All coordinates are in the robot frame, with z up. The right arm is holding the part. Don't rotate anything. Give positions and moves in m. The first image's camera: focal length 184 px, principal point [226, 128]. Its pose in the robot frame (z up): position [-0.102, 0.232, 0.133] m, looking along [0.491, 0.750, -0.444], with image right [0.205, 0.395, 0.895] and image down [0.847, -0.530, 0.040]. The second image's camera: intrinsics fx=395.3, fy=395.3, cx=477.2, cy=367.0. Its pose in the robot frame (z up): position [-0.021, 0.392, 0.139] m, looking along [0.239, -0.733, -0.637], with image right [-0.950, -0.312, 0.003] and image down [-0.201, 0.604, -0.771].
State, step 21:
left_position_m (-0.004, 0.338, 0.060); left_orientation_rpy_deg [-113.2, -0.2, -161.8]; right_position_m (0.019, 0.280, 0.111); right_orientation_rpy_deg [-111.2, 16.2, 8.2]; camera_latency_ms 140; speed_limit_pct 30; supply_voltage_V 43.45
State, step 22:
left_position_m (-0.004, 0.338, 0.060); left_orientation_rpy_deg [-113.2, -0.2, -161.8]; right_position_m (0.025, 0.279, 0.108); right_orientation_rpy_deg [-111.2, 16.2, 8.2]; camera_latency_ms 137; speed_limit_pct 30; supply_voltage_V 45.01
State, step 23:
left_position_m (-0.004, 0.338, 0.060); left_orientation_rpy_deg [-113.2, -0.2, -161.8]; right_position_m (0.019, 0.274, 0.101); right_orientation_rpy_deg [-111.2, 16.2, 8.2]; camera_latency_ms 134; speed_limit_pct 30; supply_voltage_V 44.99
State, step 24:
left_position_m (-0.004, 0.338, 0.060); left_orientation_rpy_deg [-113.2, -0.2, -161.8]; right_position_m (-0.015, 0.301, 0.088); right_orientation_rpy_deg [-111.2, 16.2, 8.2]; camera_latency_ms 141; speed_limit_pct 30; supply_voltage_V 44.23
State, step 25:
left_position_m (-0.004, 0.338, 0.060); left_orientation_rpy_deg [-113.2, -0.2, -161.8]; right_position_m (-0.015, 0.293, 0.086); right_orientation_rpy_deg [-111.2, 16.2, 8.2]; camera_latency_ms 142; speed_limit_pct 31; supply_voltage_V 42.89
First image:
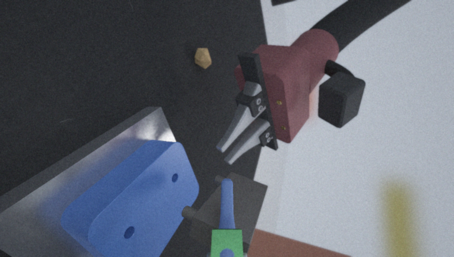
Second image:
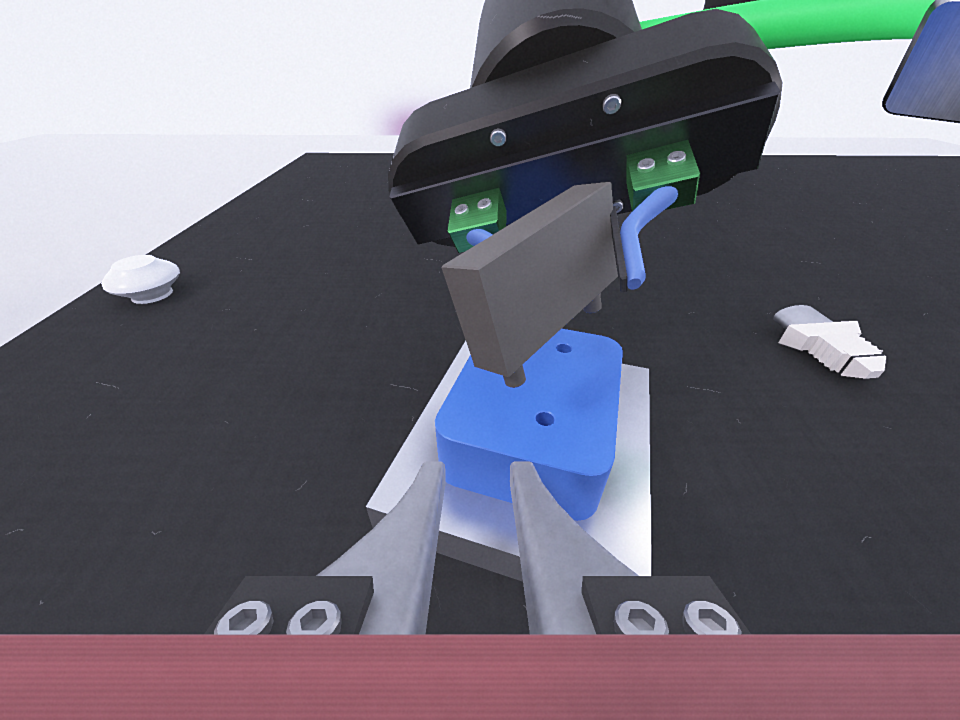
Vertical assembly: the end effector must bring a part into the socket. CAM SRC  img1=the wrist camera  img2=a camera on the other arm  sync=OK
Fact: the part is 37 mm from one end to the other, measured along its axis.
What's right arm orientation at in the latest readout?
[-111.2, 16.2, 8.2]
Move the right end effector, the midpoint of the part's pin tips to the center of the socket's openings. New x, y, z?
(-0.015, 0.278, 0.059)
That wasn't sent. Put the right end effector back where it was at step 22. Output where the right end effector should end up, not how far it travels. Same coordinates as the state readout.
(0.025, 0.279, 0.108)
